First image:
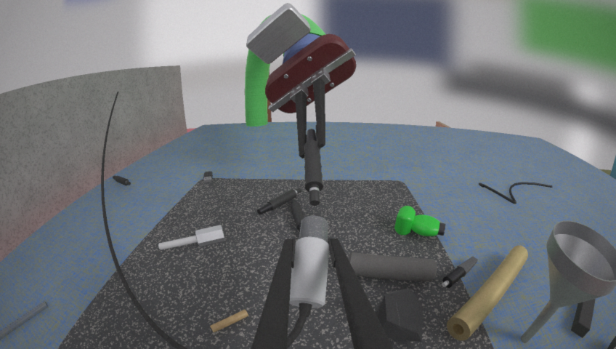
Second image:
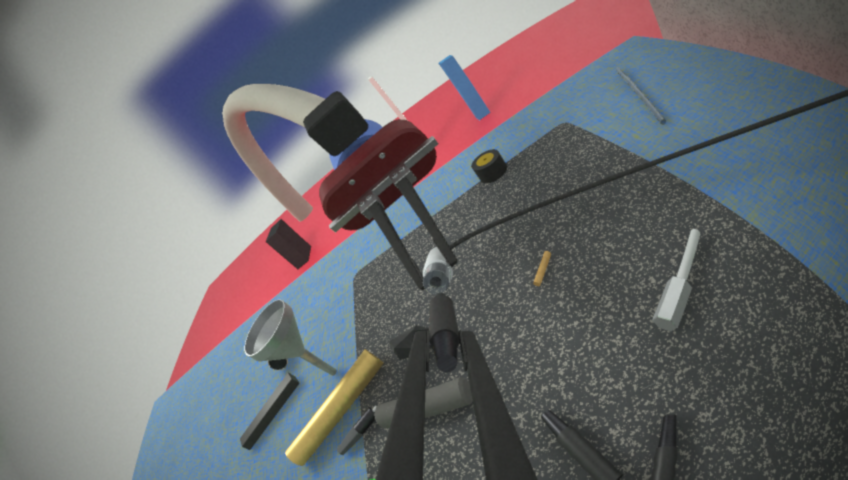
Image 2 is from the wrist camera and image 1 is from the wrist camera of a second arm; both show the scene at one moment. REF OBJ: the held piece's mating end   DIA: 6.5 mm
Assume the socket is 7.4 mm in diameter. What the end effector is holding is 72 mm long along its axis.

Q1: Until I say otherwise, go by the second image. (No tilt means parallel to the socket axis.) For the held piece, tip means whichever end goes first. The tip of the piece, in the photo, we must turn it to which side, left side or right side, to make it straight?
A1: right
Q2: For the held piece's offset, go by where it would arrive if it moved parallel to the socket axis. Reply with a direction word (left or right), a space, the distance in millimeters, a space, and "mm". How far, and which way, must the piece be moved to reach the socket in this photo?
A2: left 4.0 mm
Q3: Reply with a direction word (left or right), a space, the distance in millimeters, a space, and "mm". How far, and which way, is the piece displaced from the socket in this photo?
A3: right 4.0 mm
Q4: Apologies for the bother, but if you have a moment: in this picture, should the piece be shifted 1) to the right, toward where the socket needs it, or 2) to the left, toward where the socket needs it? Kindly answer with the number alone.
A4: 2
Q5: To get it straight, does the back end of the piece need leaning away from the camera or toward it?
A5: Away from the camera
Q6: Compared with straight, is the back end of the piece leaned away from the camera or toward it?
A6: Toward the camera
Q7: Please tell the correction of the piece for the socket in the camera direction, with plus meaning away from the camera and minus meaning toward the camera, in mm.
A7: -1.7 mm
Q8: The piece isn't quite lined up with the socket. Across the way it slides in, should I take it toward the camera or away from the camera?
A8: toward
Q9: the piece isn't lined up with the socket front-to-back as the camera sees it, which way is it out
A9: back, away from the camera
